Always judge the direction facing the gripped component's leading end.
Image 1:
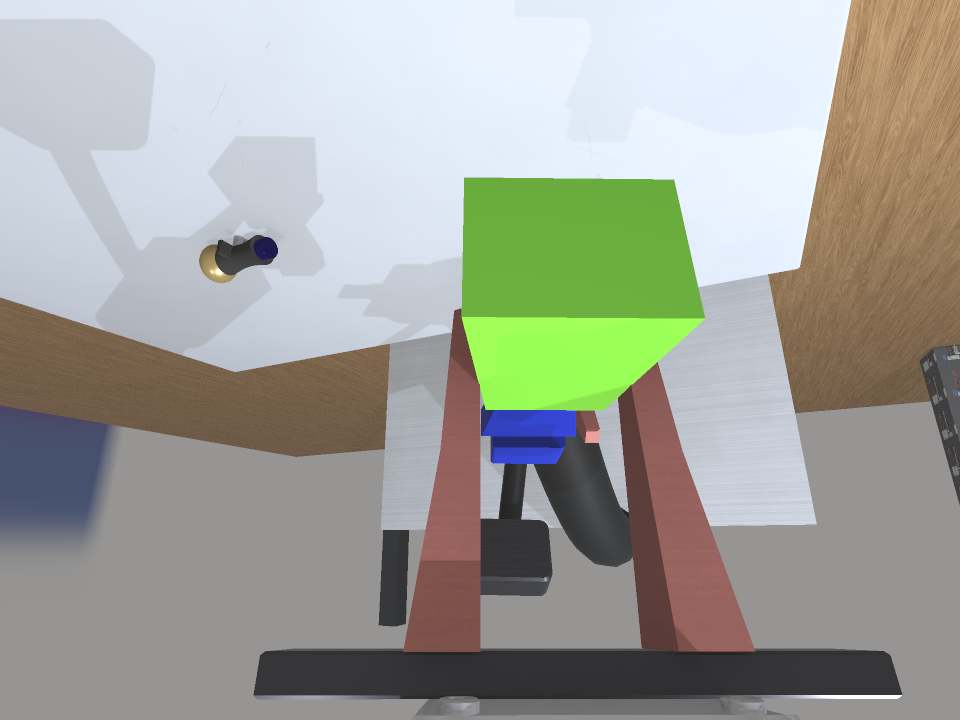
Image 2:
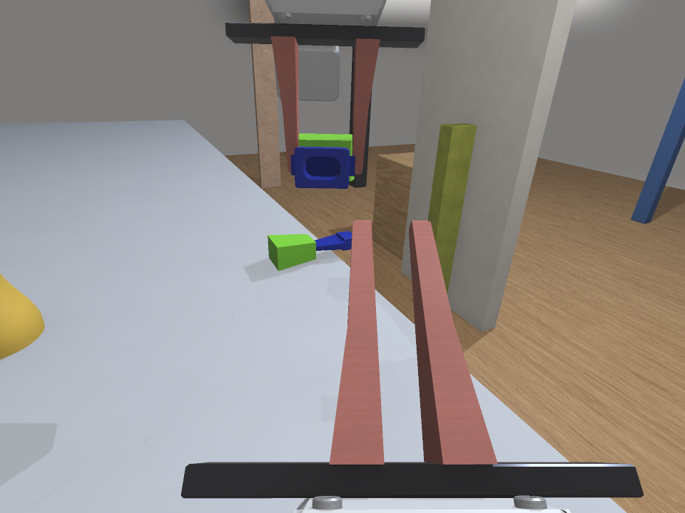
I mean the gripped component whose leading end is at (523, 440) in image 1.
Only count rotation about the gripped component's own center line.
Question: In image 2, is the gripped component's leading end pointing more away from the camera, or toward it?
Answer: toward
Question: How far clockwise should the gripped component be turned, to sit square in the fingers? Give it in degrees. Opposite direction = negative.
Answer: 0
